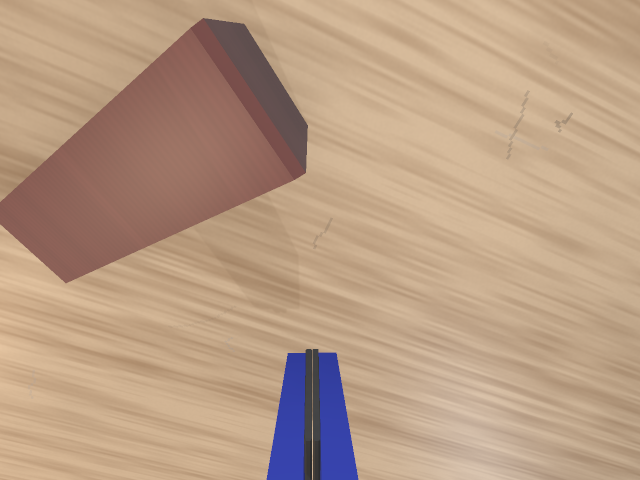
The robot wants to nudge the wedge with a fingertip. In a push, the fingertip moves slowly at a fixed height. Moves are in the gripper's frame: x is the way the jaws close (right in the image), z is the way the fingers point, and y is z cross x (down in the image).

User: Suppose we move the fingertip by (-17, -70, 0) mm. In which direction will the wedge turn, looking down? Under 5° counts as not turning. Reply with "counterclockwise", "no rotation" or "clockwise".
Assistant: counterclockwise

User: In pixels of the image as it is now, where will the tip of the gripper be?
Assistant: (215, 84)

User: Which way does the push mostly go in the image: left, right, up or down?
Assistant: up

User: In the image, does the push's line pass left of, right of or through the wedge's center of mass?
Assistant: Right of it
